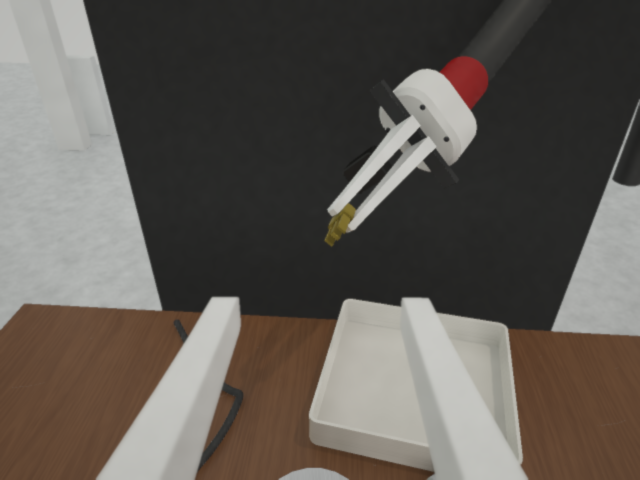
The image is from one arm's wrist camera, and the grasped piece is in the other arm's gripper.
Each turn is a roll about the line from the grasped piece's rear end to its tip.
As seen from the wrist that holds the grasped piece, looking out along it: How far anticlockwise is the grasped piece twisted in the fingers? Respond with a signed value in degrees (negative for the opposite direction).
-10

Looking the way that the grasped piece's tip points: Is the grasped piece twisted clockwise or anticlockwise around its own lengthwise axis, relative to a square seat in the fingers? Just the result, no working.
Clockwise

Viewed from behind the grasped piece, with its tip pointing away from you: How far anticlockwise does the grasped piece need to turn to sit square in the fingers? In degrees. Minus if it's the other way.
+10
